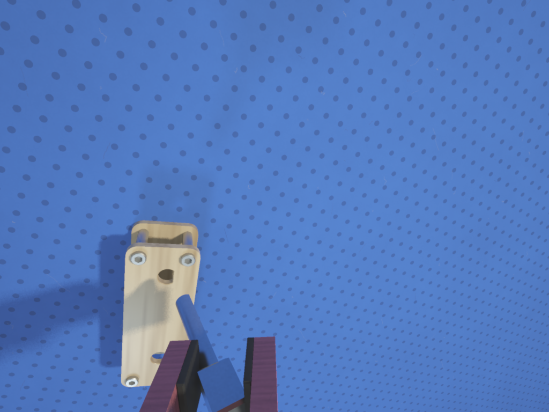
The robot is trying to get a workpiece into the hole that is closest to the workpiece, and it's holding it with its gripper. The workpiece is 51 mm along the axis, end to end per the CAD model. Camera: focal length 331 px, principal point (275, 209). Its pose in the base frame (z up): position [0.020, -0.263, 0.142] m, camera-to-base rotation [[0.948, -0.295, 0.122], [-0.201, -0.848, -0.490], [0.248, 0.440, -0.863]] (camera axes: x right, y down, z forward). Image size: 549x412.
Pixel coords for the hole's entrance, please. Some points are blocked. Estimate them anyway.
(167, 277)
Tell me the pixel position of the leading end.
(184, 300)
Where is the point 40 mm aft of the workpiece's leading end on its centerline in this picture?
(219, 384)
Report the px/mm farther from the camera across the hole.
1.7
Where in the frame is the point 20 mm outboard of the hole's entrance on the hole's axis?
(165, 306)
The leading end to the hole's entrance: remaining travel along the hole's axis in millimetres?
22.9 mm
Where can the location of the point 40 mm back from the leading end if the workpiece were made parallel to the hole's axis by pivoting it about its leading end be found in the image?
(186, 391)
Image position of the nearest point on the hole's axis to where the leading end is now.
(165, 311)
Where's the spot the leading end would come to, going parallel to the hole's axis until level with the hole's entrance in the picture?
(183, 267)
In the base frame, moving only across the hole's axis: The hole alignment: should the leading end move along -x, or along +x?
-x
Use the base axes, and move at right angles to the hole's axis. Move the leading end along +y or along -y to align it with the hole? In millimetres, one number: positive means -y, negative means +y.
2.3
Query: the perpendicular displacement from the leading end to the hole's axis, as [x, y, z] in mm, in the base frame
[-8.7, -2.3, 0.0]
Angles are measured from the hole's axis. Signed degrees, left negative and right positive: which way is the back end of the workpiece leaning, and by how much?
+15°
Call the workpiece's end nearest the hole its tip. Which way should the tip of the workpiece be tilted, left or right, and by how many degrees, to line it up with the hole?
Right, 15 degrees
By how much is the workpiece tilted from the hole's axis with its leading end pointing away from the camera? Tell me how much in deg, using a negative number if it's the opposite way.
-1
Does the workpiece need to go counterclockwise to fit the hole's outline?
No
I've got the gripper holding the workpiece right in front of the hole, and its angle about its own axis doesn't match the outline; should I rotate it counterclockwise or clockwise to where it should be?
Rotate it 14° clockwise.
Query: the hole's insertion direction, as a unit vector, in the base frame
[0.00, 0.00, -1.00]
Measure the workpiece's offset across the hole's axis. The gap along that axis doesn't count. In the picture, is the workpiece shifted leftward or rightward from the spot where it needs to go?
It's shifted rightward.
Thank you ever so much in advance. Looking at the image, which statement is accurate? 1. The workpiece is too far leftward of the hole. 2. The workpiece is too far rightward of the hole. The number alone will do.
2
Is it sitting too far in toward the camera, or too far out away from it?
Too far in toward the camera
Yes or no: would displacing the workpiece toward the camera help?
No
